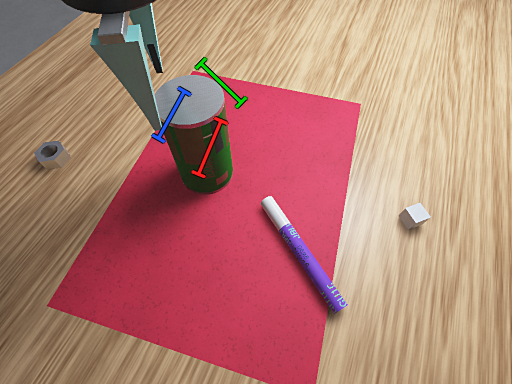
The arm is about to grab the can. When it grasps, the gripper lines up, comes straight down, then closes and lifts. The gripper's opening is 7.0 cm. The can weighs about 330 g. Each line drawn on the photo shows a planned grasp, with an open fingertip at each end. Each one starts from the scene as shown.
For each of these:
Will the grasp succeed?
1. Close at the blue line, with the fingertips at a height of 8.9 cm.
No
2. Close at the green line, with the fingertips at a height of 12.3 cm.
No
